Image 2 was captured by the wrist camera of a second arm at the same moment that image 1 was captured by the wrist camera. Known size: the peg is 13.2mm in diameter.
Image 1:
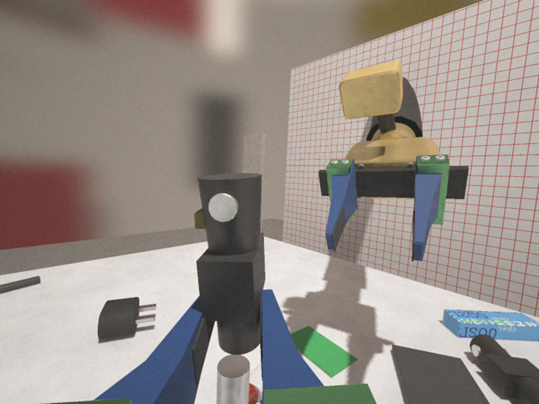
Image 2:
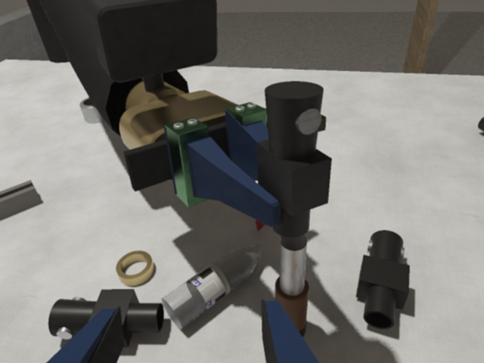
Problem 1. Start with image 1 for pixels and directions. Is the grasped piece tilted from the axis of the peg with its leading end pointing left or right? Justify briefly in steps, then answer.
Leading end at (240, 338)
50 mm back along its center line: (232, 218)
If it were straight, that would be at (244, 215)
The difference has a component of 11.5 px left
At about 2.71 px/mm, that's 11.5 / 2.71 = 4.2 mm
Its top leans asin(4.2 / 50) = 5° that way, so its leading end points right
So: Right
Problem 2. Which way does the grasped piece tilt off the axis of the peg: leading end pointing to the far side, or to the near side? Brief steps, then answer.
If it were straight, the grasped piece would be seen about 56° from end-on
It's seen about 51° from end-on
Its top leans 56 - 51 = 5° to the near side, so its leading end points to the far side
So: Far side
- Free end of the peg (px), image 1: (233, 365)
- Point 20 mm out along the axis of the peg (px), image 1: (235, 318)
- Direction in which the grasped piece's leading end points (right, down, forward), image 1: [0.03, 0.98, 0.20]
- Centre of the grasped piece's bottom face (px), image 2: (290, 226)
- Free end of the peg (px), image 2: (293, 240)
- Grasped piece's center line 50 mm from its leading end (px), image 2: (292, 126)
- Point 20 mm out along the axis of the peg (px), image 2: (294, 210)
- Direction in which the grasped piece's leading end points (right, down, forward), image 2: [0.05, 0.86, 0.51]
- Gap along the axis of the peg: 11.6 mm
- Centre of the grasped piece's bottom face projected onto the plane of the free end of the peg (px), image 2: (290, 242)
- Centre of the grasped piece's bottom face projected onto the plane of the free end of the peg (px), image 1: (239, 365)
